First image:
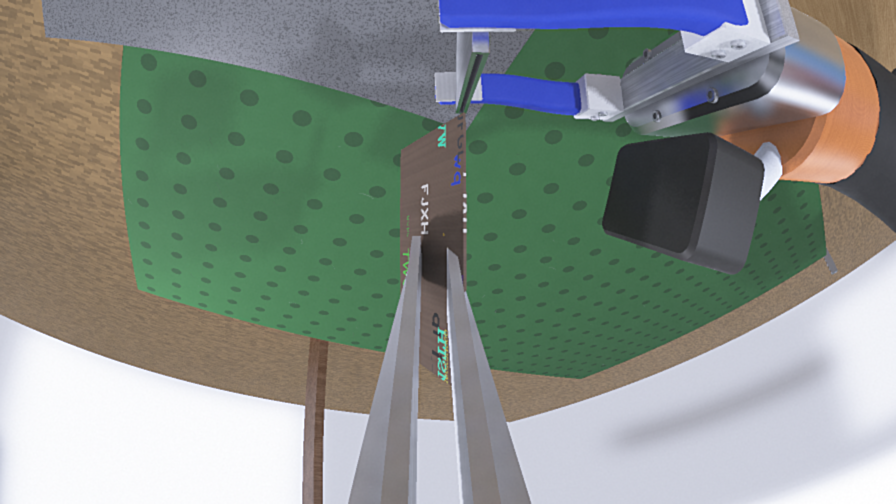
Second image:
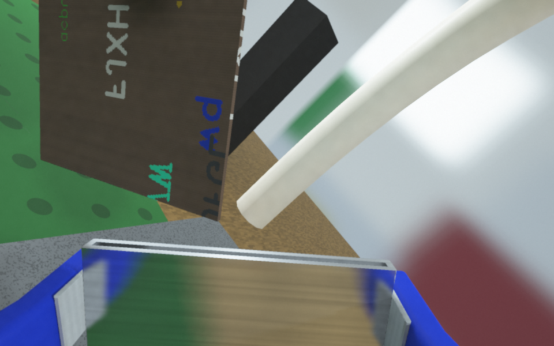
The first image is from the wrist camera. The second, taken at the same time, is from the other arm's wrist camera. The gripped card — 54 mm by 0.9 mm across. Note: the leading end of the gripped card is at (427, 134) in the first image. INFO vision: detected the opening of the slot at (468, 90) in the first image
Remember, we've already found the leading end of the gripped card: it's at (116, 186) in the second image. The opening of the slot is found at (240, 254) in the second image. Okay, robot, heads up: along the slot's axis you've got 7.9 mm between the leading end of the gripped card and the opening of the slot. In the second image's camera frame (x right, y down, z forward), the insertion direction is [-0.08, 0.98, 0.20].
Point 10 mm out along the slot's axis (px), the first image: (468, 122)
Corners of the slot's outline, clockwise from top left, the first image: (476, 55), (483, 55), (463, 112), (459, 112)
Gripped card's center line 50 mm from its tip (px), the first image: (427, 272)
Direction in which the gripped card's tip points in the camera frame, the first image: [0.00, -1.00, -0.03]
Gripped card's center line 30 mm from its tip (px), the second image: (123, 40)
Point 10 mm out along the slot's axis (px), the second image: (243, 202)
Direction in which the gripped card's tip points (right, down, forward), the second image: [-0.15, 0.96, 0.21]
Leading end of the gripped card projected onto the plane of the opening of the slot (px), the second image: (118, 220)
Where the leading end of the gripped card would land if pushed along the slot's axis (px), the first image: (428, 113)
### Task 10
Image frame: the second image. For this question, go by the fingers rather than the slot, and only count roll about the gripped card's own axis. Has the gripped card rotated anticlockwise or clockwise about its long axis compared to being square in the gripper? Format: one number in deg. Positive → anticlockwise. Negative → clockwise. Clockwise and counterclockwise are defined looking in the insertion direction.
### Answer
-24.4
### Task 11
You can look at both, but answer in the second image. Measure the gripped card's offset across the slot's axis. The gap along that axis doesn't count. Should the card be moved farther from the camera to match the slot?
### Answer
No
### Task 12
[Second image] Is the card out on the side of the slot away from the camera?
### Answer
Yes
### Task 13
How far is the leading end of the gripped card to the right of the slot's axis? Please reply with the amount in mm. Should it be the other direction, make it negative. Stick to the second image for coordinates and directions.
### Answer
-23.7
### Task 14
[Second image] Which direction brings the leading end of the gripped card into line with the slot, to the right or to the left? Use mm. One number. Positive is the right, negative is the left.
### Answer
23.7
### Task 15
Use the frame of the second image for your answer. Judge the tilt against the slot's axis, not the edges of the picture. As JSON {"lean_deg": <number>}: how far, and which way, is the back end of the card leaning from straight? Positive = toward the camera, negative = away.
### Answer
{"lean_deg": 2.1}
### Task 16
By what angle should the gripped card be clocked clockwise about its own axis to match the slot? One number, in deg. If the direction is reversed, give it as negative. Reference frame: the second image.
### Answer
-24.4
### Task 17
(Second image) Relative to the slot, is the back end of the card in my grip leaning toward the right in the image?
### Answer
Yes
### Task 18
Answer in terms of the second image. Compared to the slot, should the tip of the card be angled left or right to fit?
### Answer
Right.
